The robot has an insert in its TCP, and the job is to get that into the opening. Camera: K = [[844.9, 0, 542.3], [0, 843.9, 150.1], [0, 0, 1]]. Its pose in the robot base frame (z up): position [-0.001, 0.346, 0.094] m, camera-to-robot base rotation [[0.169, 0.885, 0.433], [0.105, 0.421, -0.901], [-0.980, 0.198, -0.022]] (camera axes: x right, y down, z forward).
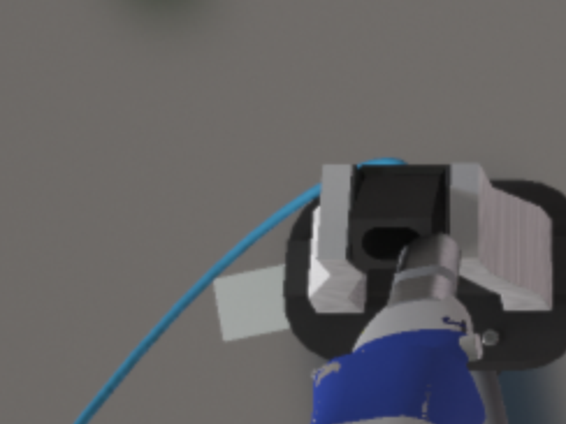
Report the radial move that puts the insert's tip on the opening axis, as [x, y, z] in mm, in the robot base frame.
[-1.9, -0.9, 8.9]

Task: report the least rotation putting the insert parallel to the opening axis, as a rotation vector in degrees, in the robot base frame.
[-2, 0, 5]

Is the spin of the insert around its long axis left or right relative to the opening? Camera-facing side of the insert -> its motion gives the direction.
Left

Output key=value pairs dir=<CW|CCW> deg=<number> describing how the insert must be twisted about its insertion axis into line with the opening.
dir=CW deg=13

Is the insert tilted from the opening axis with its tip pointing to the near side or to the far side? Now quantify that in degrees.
5° to the near side

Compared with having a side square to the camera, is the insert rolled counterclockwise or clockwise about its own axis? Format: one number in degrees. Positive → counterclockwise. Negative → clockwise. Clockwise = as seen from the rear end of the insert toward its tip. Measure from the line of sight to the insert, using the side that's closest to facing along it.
+27

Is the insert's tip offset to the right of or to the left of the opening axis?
Right

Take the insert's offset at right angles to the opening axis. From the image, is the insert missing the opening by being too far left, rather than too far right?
No

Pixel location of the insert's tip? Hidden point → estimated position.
(433, 246)

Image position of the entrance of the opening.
(392, 243)

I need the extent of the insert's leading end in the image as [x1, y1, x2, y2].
[411, 233, 455, 258]

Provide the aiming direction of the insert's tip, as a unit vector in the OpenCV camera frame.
[0.02, -0.52, 0.86]

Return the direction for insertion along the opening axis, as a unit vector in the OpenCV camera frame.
[-0.01, -0.44, 0.90]

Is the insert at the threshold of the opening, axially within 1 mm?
Yes

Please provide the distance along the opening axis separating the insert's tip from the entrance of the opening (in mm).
0.5

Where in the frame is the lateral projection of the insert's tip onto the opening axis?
(392, 244)

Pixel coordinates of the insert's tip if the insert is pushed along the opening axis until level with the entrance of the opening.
(433, 244)
